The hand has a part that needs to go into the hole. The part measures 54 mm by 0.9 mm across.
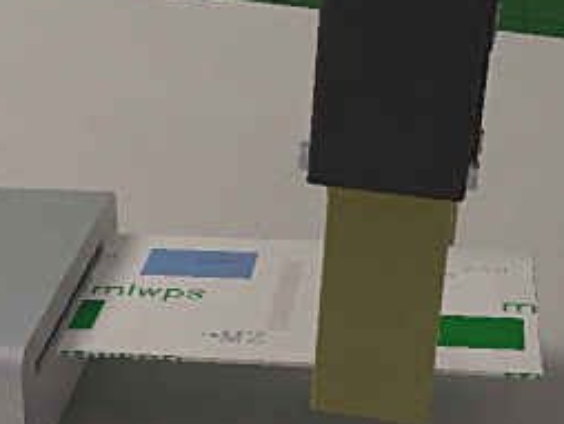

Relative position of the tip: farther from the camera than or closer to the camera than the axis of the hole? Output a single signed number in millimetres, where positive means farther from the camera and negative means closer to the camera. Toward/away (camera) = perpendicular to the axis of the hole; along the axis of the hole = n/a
+2

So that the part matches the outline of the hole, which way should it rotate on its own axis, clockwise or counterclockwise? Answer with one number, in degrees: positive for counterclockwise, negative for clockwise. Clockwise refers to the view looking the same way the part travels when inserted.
+1

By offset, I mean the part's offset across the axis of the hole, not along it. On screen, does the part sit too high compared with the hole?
Yes

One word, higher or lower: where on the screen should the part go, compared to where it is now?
lower
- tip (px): [88, 289]
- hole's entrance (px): [73, 301]
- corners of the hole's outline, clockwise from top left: [103, 239], [103, 248], [37, 373], [37, 363]
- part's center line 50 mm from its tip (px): [343, 300]
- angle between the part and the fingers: 85 degrees
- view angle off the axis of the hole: 76 degrees
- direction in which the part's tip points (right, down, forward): [-0.98, -0.03, 0.18]
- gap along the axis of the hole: 2 mm
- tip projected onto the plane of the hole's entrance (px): [76, 288]
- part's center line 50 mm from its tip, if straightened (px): [343, 302]
